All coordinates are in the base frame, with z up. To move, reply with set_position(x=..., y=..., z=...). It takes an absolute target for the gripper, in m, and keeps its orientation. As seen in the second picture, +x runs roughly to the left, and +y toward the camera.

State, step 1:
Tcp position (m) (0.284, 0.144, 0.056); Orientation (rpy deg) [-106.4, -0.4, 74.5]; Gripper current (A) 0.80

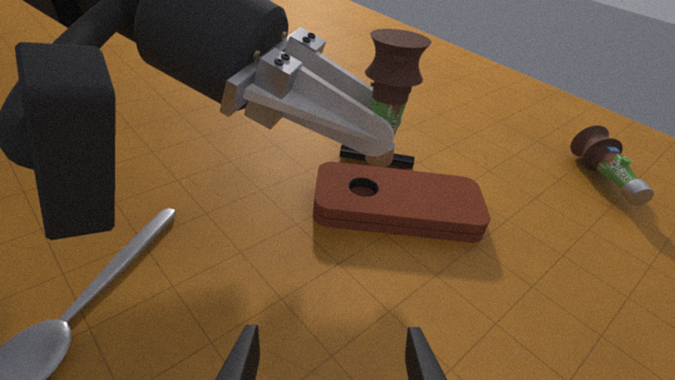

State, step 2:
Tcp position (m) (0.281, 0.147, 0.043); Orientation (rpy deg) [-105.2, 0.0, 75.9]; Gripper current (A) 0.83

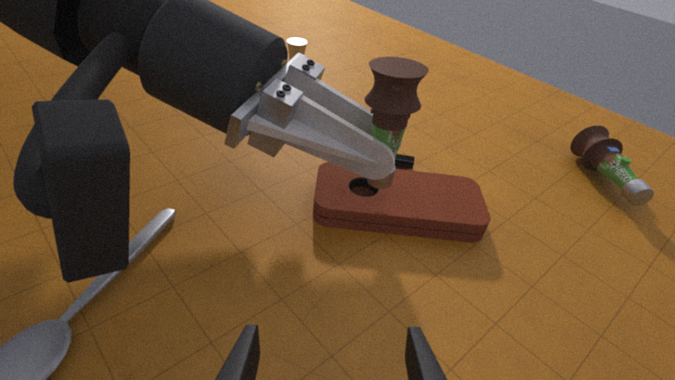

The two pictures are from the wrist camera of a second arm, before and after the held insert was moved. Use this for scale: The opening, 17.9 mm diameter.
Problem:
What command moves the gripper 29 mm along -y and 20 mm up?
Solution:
set_position(x=0.281, y=0.118, z=0.063)
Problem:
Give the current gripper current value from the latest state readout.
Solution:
0.83 A
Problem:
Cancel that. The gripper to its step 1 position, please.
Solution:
set_position(x=0.284, y=0.144, z=0.056)
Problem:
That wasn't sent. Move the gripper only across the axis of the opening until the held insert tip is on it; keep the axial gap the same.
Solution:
set_position(x=0.289, y=0.139, z=0.043)
